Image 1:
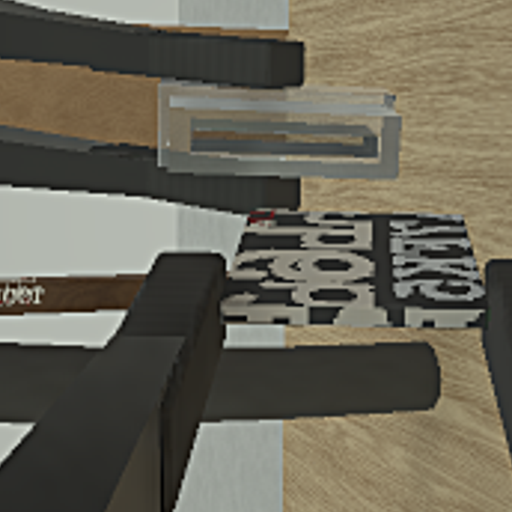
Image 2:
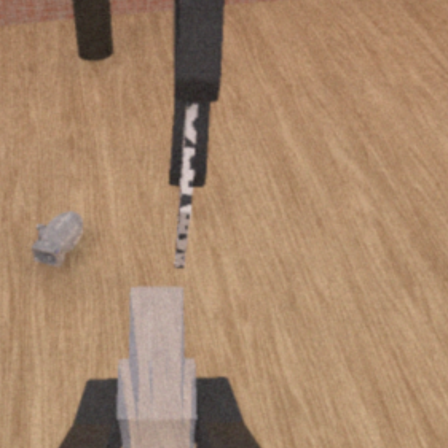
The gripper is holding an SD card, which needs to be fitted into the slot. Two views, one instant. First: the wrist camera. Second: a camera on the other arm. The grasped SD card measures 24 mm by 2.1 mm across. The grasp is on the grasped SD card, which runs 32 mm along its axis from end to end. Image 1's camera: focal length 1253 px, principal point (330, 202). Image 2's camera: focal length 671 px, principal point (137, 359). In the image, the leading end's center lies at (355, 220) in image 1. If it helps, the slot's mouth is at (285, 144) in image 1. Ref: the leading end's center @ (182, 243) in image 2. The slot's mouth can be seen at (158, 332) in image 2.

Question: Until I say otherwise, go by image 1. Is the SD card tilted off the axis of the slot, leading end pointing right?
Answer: Yes

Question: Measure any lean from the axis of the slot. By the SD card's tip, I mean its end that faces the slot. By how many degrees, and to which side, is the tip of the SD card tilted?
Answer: 8° to the right

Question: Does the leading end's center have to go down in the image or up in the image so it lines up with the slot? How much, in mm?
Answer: 5 mm up

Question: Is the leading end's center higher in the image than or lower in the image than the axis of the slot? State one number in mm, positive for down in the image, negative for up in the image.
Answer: +5

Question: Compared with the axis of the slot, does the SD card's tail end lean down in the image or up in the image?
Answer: Down

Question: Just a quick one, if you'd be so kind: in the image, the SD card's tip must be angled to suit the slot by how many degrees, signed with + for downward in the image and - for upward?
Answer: +4°

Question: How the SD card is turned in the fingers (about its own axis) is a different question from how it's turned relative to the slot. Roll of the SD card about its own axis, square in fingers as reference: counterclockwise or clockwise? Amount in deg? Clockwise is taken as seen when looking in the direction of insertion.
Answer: 0 degrees

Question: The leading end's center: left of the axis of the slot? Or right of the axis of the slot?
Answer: Right

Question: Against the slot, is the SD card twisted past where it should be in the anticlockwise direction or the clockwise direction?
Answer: anticlockwise

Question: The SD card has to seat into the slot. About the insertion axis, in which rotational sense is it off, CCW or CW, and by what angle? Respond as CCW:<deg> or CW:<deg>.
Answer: CCW:3
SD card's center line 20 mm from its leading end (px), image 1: (354, 274)
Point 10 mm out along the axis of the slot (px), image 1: (292, 156)
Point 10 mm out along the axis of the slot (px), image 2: (158, 286)
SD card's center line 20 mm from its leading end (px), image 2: (187, 161)
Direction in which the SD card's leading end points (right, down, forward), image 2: [-0.08, 0.94, -0.32]
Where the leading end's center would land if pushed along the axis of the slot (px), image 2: (184, 347)
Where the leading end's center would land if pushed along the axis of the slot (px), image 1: (329, 182)

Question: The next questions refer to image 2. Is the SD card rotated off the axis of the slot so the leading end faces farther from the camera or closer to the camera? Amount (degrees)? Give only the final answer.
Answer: 8 degrees farther

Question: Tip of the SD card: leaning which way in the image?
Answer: Left

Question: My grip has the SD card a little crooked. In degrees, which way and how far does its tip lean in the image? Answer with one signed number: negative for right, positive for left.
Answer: 4°
